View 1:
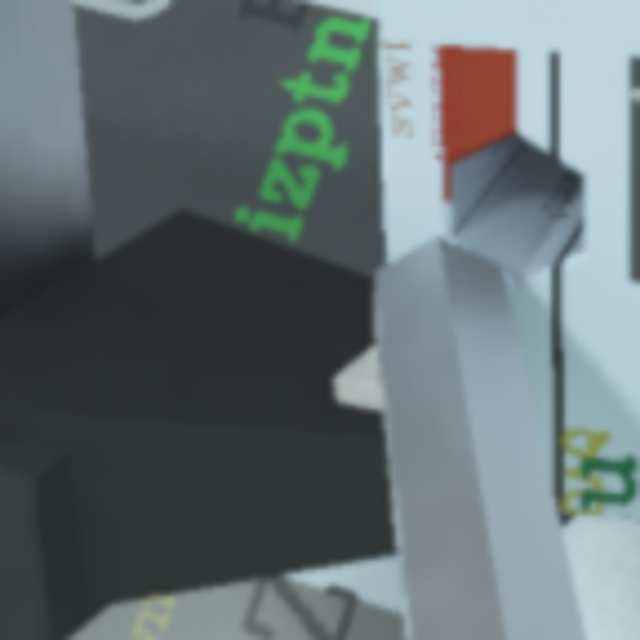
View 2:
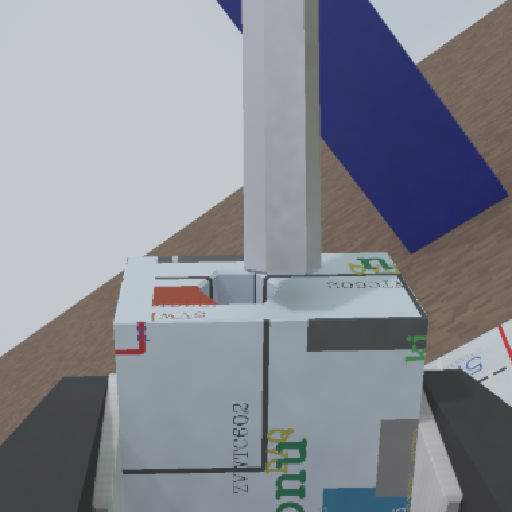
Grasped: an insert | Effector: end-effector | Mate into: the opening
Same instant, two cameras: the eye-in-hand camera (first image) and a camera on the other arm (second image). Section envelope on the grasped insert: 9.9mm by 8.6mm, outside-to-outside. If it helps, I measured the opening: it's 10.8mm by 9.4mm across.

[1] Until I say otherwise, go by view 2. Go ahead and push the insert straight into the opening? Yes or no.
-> No. Tilt the insert's tail end 20° toward the viewer, pivoting on its tip. Move the insert 5.7 mm to the left and 3.9 mm away from the viewer. Then guide it straight in.
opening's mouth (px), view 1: (515, 210)
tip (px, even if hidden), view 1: (438, 300)
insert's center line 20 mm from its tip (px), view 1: (460, 437)
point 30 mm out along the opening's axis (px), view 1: (380, 401)
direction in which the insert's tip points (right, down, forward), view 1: [-0.06, -0.35, 0.93]
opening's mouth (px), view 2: (239, 285)
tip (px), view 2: (282, 272)
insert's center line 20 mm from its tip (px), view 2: (281, 116)
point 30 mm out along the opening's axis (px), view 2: (239, 64)
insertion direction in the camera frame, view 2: [0.01, 0.95, 0.32]
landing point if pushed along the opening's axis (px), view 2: (282, 300)
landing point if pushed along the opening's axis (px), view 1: (455, 277)
